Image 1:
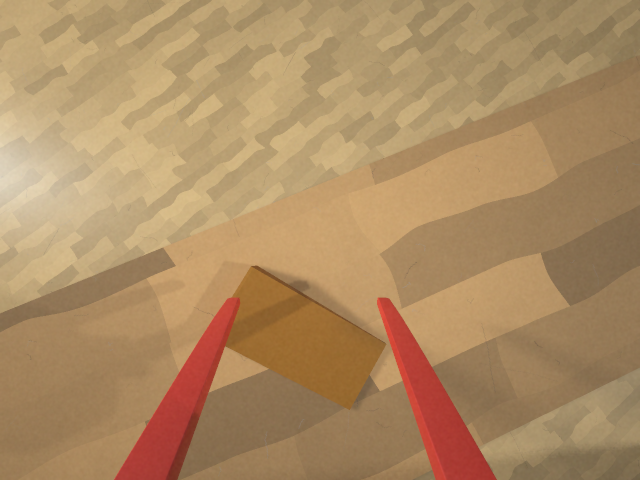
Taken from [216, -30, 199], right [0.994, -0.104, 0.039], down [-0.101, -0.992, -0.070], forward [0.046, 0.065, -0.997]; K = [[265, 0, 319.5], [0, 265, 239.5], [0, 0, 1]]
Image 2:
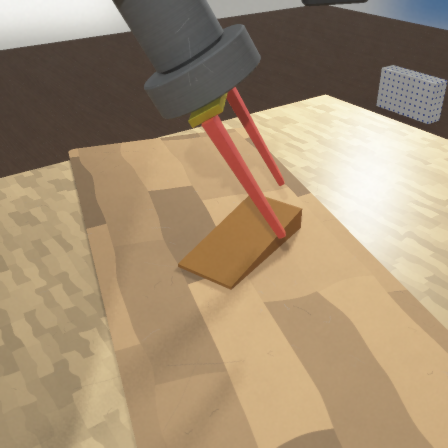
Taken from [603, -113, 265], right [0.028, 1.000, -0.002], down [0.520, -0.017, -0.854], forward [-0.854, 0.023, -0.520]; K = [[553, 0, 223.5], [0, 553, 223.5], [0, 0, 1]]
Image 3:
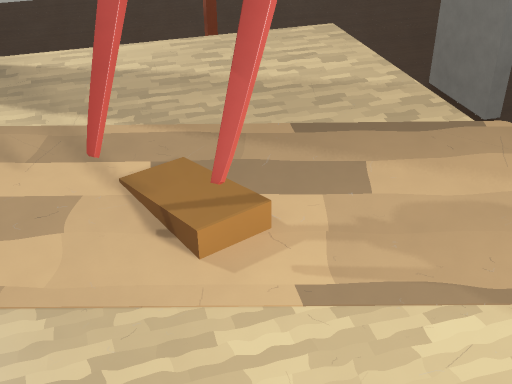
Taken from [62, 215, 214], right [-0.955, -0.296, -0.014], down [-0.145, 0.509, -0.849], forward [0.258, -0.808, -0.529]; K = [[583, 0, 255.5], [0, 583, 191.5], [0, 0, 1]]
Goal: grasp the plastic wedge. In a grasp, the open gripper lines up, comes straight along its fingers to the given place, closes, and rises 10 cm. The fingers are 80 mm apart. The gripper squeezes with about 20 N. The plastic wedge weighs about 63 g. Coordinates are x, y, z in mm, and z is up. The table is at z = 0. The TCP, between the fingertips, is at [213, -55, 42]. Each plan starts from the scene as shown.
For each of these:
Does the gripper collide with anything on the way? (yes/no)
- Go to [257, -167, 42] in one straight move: no
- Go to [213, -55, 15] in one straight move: yes
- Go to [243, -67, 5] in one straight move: yes
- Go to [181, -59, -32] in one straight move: yes
